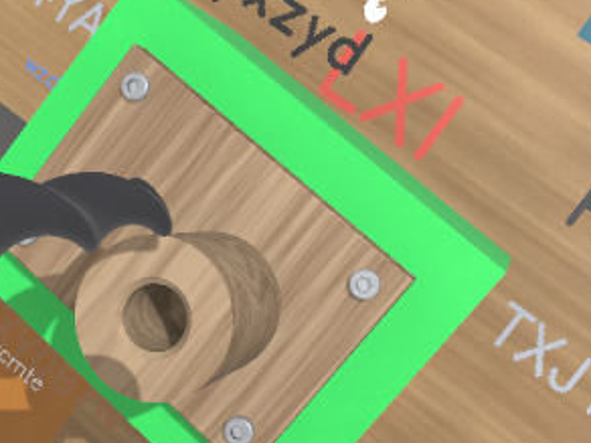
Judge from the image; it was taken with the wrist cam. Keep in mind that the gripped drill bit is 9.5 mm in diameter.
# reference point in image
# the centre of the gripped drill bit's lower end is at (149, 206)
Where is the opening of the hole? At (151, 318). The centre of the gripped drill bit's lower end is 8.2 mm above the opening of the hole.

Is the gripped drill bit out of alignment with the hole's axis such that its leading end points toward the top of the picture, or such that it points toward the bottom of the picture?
up

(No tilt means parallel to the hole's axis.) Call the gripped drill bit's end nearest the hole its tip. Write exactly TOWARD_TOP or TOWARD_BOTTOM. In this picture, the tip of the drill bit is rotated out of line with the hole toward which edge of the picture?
TOWARD_TOP

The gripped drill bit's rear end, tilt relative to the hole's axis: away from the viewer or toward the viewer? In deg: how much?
away, 1°

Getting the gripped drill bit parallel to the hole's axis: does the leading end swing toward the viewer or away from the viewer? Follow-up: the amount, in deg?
away, 1°

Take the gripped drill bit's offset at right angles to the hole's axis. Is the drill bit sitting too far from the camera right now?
No

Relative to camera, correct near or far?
Far
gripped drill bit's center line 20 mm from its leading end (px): (86, 212)
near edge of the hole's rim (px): (184, 315)
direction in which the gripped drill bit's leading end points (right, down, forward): [0.29, -0.05, 0.96]
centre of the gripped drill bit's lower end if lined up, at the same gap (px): (130, 324)
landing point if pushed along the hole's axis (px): (170, 207)
